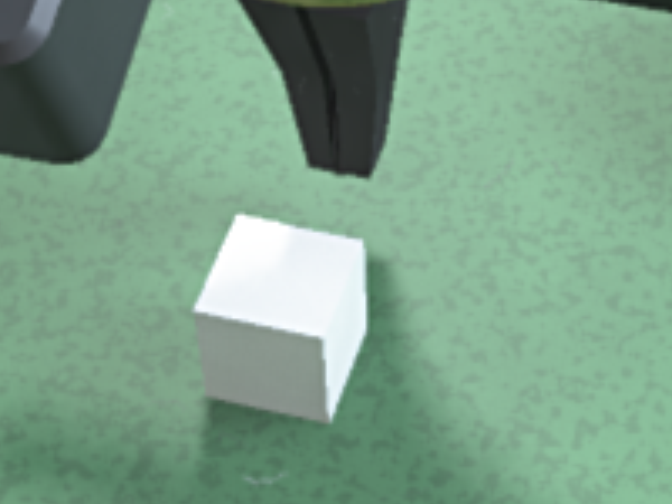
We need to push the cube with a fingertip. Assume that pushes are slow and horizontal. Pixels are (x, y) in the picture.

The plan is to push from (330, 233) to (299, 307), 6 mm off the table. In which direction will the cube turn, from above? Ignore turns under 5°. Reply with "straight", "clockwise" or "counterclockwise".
straight

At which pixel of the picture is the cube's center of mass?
(283, 319)

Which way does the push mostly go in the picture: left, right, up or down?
down
